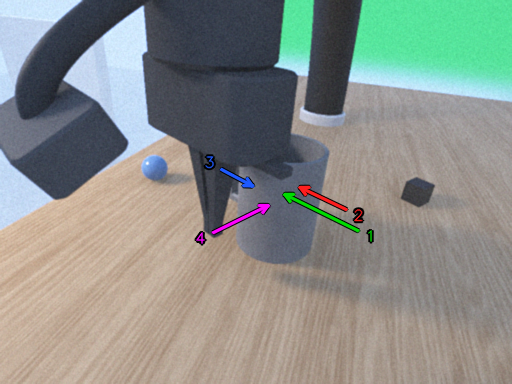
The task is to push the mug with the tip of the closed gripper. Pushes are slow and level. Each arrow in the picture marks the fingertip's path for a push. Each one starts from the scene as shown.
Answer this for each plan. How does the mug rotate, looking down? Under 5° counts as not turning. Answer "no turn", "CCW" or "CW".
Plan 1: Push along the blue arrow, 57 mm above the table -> CCW
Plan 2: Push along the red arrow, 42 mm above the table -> CCW
